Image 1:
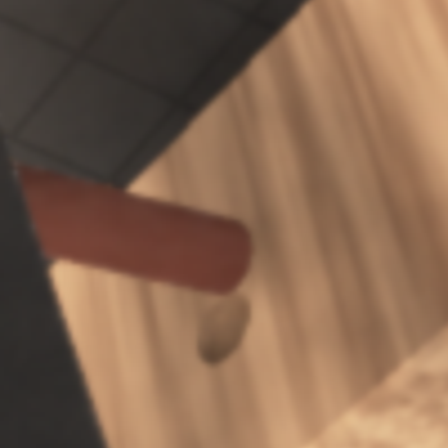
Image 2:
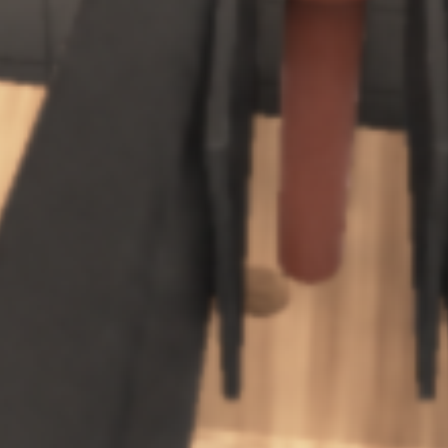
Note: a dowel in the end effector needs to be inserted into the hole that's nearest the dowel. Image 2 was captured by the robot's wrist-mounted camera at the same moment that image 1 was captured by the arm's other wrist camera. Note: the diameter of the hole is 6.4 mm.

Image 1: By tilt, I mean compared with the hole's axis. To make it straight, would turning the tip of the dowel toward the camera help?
Yes

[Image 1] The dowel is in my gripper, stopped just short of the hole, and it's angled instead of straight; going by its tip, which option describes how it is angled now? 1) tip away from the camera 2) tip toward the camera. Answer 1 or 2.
1

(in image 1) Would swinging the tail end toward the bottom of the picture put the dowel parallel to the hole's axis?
No
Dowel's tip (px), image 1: (225, 257)
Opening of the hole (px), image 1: (223, 327)
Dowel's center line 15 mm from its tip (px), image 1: (76, 221)
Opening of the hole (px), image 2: (257, 291)
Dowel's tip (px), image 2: (309, 255)
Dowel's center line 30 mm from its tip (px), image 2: (321, 69)
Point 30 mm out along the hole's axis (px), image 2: (290, 52)
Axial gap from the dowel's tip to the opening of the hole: 3.2 mm
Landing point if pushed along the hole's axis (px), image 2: (305, 277)
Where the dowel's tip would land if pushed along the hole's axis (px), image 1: (254, 272)

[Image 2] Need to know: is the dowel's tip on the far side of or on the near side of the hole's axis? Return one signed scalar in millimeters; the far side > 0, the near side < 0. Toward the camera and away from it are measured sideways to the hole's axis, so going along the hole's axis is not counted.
+2.7

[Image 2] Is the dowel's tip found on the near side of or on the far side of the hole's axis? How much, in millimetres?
Far side, 2.7 mm
